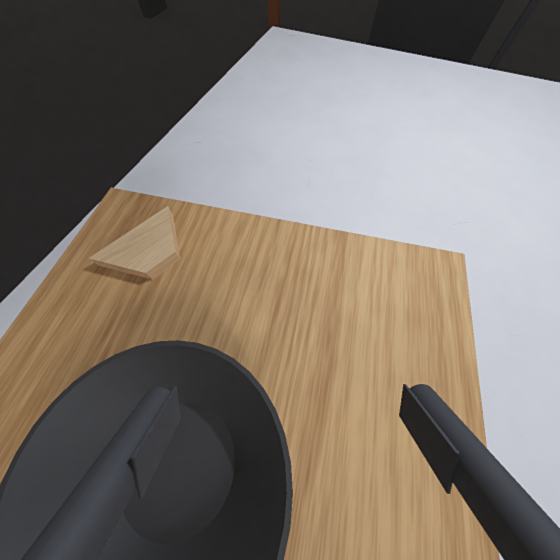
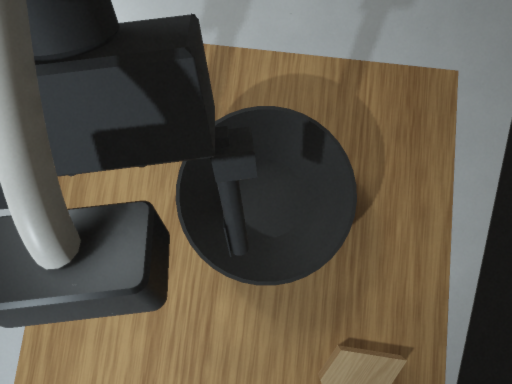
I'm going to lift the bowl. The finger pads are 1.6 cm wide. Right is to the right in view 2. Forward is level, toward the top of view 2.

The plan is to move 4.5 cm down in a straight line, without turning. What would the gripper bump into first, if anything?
Nothing
